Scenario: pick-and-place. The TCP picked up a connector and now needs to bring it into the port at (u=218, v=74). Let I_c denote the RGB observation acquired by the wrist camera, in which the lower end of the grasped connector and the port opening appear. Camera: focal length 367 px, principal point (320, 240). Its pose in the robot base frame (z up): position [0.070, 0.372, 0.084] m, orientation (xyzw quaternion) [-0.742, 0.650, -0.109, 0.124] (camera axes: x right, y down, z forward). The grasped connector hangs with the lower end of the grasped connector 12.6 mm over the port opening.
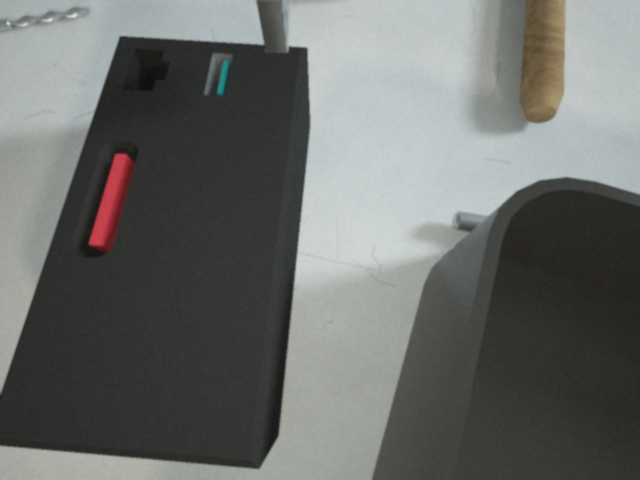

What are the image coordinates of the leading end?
(277, 29)

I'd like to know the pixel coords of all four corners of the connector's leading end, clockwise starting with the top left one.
(268, 7), (289, 7), (288, 53), (265, 53)

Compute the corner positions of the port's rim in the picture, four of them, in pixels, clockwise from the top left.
(213, 53), (233, 54), (224, 96), (203, 94)

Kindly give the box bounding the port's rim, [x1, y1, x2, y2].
[203, 53, 233, 96]

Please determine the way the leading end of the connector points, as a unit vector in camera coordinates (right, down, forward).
[0.00, 0.30, 0.96]

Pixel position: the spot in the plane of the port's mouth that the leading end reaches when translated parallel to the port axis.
(283, 76)

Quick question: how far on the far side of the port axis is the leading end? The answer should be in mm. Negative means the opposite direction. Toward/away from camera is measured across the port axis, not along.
-4.4

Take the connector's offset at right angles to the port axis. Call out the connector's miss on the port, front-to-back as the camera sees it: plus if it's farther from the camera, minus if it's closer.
-4.4 mm

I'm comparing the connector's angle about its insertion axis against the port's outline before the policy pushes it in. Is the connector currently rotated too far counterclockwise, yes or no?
Yes.

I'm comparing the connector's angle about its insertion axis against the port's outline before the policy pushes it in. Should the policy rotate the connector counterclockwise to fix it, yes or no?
No.

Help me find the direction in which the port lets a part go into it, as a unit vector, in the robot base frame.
[0.00, 0.00, -1.00]

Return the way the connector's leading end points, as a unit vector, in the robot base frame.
[0.03, 0.00, -1.00]

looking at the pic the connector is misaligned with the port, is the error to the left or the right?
to the right

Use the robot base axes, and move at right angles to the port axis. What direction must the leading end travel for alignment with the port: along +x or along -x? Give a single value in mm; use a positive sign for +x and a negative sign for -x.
-1.3

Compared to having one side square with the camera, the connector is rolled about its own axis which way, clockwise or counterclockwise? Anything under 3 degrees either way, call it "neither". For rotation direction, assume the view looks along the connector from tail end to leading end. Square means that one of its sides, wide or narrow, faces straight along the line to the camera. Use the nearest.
clockwise

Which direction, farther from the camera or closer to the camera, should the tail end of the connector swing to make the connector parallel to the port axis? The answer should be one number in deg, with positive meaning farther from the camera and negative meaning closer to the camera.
2

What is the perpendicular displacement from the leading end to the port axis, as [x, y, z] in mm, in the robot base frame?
[-1.3, 15.3, 0.0]

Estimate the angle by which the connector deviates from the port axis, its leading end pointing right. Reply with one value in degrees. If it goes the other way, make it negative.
1
